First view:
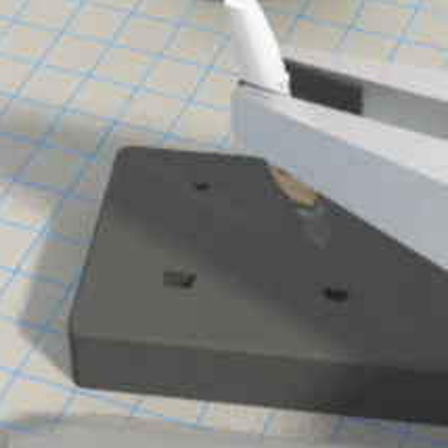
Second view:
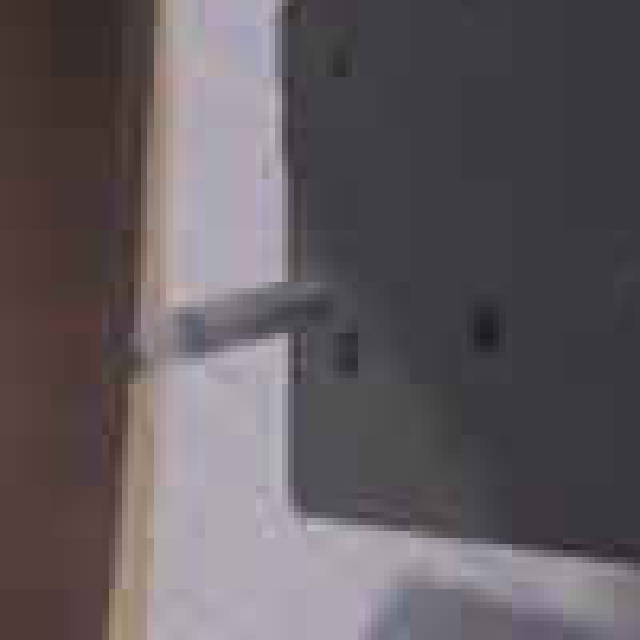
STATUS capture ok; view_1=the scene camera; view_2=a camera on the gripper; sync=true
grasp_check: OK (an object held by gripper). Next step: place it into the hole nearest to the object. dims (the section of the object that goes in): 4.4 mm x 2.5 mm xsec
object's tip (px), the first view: (319, 238)
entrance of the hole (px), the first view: (335, 294)
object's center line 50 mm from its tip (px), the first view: (263, 71)
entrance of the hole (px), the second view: (483, 332)
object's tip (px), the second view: (324, 297)
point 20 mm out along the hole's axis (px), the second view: (220, 330)
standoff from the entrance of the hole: 11.1 mm
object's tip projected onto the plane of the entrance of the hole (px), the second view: (463, 299)
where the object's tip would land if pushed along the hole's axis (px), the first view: (318, 283)
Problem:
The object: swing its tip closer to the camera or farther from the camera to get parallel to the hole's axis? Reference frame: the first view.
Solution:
closer
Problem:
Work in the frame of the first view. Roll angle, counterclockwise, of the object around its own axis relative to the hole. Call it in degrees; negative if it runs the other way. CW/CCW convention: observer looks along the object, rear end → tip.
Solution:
-22
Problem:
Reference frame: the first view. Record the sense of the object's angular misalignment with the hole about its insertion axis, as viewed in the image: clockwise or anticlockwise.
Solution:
clockwise
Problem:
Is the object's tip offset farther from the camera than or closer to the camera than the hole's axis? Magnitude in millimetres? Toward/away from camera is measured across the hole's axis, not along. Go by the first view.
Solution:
farther, 2.9 mm
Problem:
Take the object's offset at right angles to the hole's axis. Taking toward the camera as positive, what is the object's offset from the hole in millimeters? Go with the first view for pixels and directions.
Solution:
-2.9 mm
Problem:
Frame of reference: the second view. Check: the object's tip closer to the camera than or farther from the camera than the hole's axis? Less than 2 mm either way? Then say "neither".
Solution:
farther
